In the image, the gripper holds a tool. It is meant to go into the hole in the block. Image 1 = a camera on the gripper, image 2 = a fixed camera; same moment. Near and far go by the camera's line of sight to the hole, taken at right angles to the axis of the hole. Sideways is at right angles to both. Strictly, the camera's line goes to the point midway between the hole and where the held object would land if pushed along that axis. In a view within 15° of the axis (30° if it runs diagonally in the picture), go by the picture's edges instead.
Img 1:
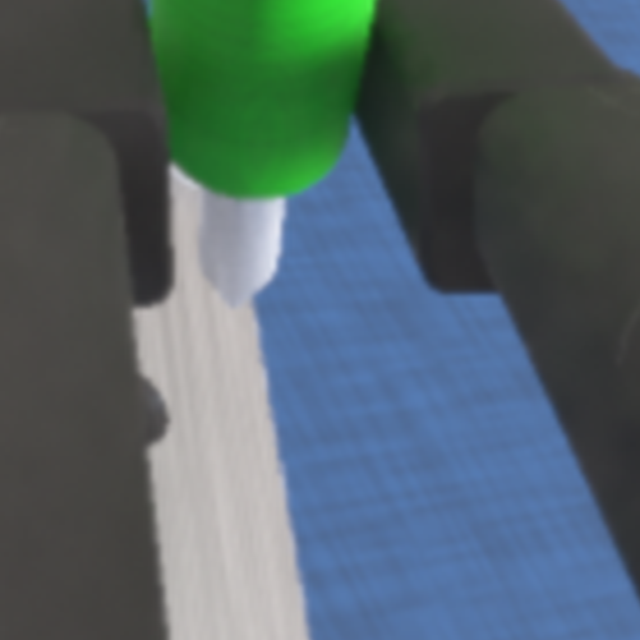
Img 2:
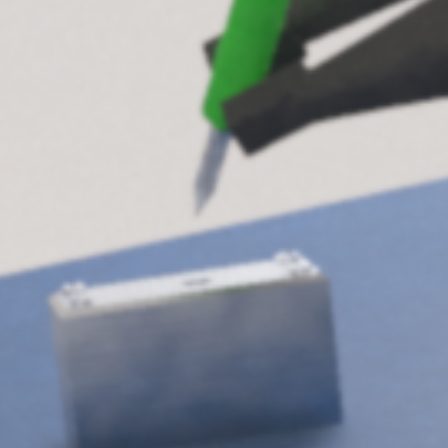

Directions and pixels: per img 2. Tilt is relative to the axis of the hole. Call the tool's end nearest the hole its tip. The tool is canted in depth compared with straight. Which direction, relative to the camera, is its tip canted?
Away from the camera

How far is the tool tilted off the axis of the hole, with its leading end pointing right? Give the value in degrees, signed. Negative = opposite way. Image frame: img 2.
-19

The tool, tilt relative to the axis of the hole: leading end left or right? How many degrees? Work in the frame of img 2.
Left, 19 degrees

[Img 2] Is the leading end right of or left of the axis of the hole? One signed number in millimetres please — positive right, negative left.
1

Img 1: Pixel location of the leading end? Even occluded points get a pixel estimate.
(232, 304)

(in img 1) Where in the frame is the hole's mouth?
(127, 403)

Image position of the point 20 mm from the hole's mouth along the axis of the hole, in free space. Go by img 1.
(268, 244)

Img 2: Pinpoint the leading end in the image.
(195, 216)

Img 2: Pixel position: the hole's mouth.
(197, 282)

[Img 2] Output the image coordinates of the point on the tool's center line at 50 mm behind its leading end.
(251, 30)

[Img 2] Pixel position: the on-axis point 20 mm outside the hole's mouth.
(187, 194)

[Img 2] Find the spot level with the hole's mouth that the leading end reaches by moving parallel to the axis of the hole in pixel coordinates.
(203, 281)

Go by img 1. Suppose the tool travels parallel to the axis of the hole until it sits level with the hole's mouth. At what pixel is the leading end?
(129, 420)
